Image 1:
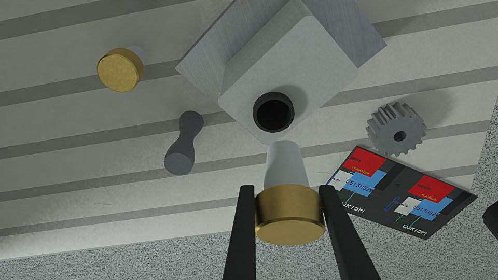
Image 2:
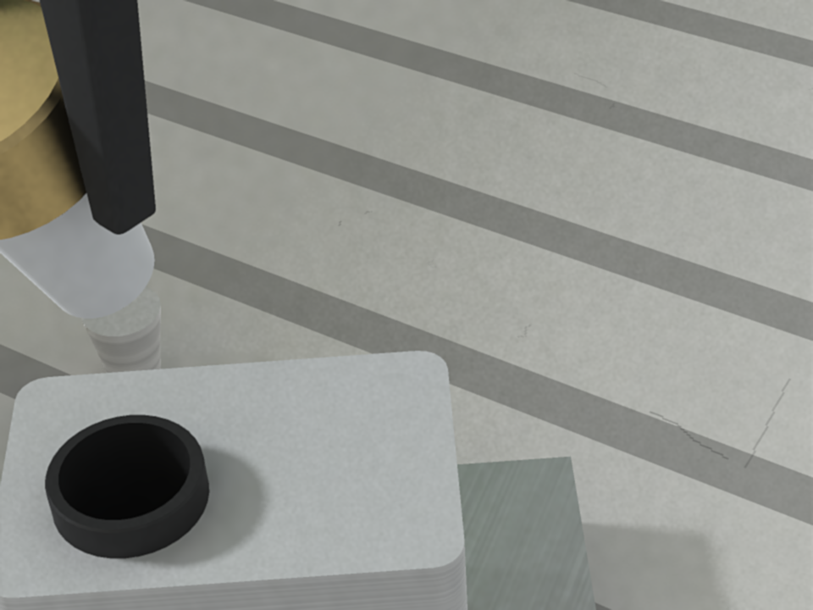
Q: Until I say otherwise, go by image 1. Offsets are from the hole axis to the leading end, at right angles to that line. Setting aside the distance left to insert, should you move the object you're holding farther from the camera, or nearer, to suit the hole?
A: Farther
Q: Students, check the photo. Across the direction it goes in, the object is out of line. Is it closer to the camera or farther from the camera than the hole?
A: Closer
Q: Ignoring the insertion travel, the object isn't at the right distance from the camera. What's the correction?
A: Move it farther from the camera.
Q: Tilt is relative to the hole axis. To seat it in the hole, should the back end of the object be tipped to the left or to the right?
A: right
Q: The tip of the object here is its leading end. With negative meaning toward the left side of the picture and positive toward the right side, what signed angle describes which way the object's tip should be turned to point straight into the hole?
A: -3.8°
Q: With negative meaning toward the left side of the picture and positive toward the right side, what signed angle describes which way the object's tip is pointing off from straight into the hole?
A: +3.8°
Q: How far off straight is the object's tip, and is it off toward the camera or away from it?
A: 17.7°, toward the camera
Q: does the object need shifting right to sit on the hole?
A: no
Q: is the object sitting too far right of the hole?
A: yes
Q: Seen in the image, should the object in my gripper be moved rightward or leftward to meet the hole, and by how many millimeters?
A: Leftward, 2.6 mm
